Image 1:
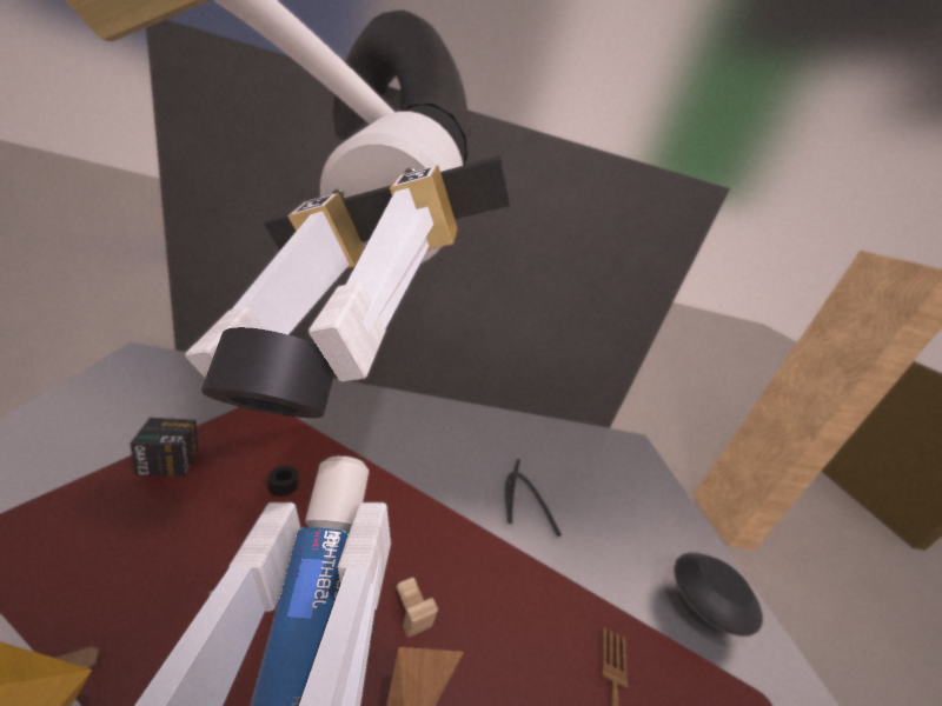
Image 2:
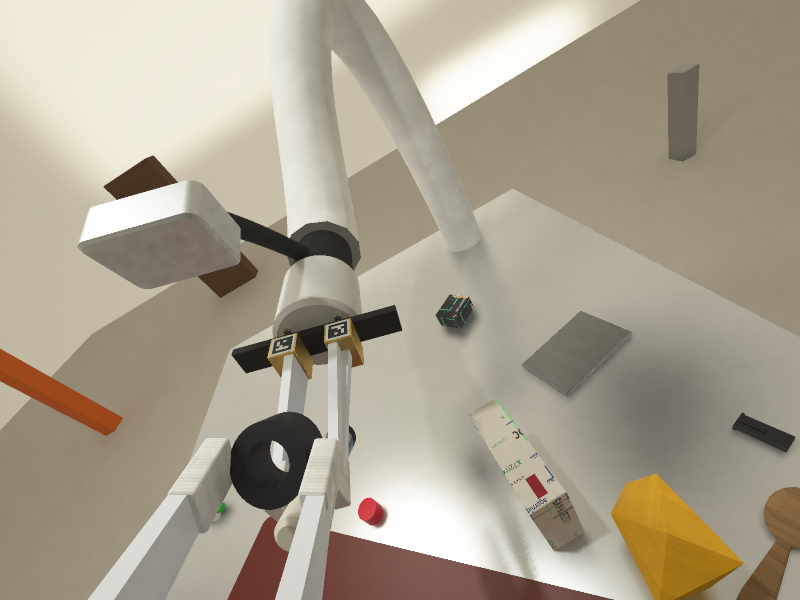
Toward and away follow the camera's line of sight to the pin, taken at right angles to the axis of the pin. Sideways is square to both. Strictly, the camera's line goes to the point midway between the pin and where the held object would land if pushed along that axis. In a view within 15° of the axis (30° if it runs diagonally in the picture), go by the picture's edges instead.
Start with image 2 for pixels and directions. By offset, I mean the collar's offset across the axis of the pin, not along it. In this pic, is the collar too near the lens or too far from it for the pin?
Too near
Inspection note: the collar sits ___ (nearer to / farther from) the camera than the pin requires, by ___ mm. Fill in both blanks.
Nearer to, 30.4 mm
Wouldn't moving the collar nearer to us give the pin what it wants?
No
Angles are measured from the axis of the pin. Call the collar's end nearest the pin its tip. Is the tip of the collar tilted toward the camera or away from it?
away
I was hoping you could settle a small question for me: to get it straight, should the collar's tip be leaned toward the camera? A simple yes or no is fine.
Yes
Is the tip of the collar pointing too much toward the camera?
No
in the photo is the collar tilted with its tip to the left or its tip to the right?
right
